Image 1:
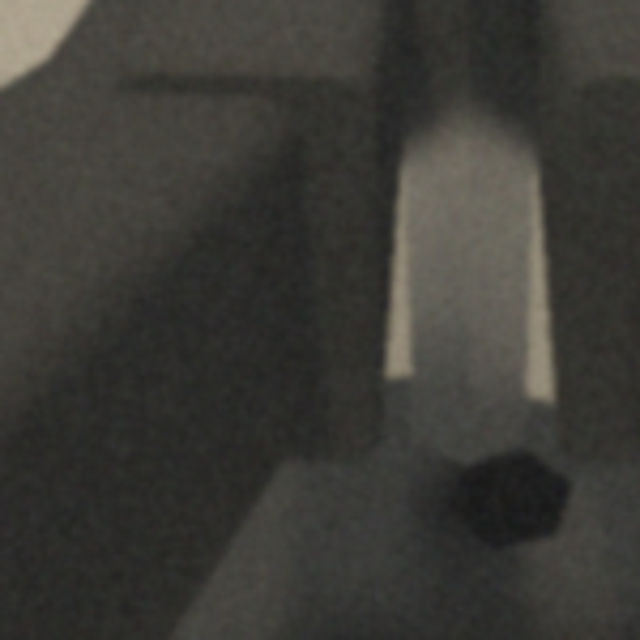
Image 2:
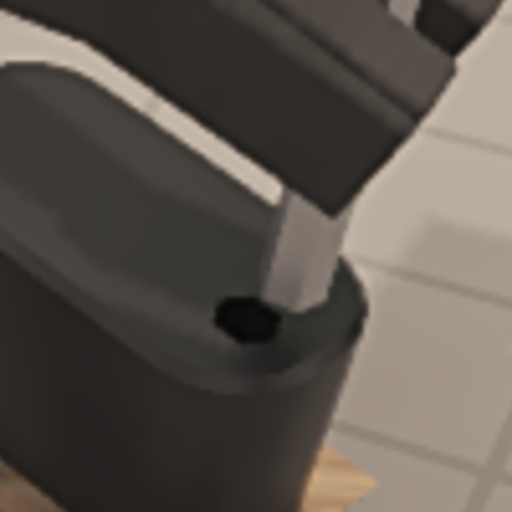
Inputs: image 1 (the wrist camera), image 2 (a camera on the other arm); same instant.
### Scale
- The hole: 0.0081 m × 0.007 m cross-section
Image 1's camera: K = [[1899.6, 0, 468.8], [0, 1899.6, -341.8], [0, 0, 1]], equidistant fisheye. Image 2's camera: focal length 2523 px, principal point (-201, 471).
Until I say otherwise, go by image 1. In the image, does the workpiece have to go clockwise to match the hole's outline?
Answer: Yes.
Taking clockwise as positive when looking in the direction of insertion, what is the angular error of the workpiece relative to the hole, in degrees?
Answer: -16.2°
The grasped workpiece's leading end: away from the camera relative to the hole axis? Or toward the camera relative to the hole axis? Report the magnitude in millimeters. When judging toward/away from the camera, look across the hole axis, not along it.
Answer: 3.0 mm away
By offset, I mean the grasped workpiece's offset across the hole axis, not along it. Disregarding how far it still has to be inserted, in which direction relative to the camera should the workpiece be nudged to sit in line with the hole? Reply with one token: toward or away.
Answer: toward
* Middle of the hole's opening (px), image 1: (510, 498)
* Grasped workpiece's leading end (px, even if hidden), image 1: (469, 419)
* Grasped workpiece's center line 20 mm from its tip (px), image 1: (469, 199)
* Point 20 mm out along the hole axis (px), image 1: (516, 289)
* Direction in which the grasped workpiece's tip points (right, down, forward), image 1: [0.00, 0.86, 0.50]
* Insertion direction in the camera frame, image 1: [0.00, 0.87, 0.49]
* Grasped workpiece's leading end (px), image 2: (290, 289)
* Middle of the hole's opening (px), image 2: (246, 319)
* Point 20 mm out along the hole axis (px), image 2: (288, 182)
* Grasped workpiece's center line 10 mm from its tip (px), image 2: (310, 221)
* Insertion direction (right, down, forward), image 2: [-0.08, 0.66, 0.75]
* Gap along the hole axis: 4.2 mm
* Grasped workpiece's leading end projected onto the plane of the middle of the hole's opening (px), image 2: (281, 317)
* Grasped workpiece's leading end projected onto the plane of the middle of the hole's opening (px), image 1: (469, 459)
